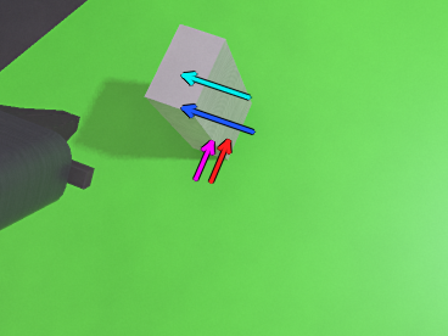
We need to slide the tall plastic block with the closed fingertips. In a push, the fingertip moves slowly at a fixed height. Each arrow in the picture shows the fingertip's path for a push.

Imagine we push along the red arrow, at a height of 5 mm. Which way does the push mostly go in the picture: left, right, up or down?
up

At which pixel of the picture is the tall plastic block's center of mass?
(207, 100)

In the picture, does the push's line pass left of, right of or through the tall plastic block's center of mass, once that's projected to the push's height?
Right of it

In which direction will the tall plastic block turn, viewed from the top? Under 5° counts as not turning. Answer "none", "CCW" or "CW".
CCW
